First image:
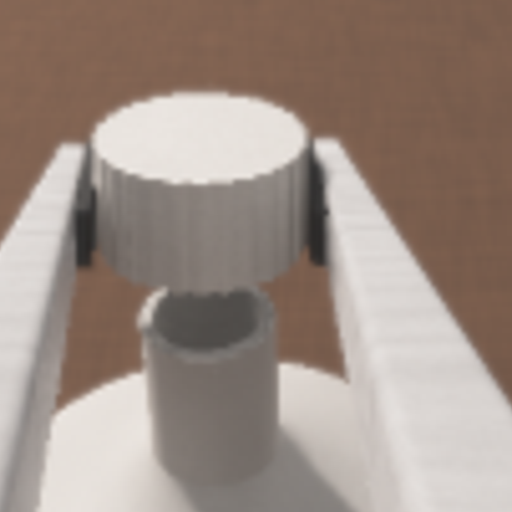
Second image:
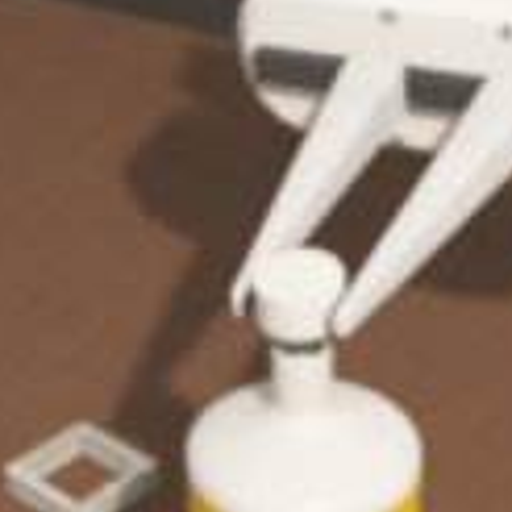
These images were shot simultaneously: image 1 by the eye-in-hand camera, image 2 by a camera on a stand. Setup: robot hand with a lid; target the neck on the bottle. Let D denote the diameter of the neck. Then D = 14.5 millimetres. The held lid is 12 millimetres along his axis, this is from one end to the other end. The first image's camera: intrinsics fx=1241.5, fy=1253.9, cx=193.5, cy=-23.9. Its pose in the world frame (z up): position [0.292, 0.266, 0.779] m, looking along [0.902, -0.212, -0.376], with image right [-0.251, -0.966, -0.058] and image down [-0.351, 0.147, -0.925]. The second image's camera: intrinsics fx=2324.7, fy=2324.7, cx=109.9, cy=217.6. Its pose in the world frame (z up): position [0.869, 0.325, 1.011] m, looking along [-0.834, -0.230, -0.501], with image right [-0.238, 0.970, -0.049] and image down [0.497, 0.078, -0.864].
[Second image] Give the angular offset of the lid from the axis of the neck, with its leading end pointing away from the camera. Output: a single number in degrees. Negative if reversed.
4
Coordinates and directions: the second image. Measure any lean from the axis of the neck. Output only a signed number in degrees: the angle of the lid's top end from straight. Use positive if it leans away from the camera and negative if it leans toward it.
-4
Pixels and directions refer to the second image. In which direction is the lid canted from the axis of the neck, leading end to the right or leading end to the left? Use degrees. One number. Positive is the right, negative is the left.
4
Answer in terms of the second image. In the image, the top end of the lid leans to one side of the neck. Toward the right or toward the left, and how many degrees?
Toward the left, 4°
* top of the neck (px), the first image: (207, 313)
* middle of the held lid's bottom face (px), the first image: (201, 238)
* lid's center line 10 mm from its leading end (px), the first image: (200, 149)
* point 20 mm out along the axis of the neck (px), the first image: (196, 147)
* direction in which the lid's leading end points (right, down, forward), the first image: [0.02, 0.96, 0.29]
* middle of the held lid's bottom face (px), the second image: (301, 314)
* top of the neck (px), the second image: (301, 345)
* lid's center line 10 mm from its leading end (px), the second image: (298, 280)
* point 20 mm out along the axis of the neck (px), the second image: (300, 276)
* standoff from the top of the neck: 9.3 mm
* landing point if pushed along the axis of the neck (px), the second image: (301, 346)
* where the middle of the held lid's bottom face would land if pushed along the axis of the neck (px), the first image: (206, 312)
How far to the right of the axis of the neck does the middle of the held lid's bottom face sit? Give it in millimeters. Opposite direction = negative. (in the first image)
-0.1
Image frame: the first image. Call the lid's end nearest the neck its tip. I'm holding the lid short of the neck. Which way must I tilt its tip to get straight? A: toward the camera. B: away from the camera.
B
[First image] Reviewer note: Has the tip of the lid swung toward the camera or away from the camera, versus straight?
The tip has swung 5° toward the camera.
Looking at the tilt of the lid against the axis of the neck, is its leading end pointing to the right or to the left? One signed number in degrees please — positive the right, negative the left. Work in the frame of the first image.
-3
